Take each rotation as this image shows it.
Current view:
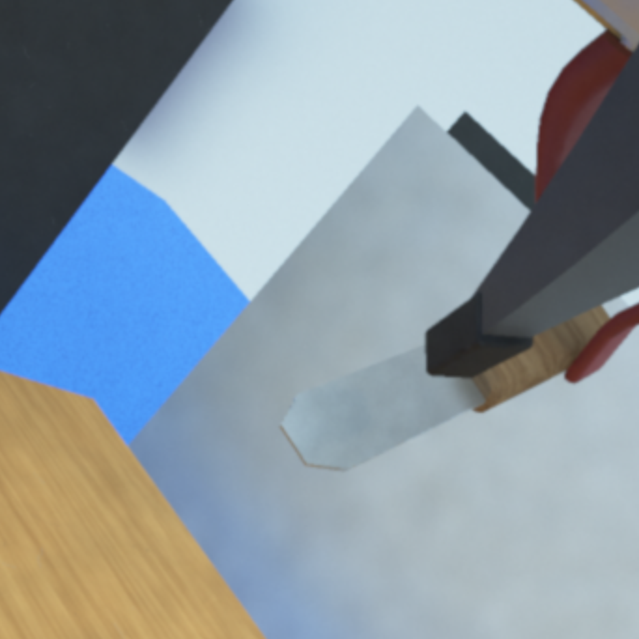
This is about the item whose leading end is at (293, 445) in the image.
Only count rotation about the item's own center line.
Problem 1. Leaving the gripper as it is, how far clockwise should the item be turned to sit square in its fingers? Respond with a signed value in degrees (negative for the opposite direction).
-12

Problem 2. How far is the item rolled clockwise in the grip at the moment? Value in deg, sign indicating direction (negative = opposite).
12
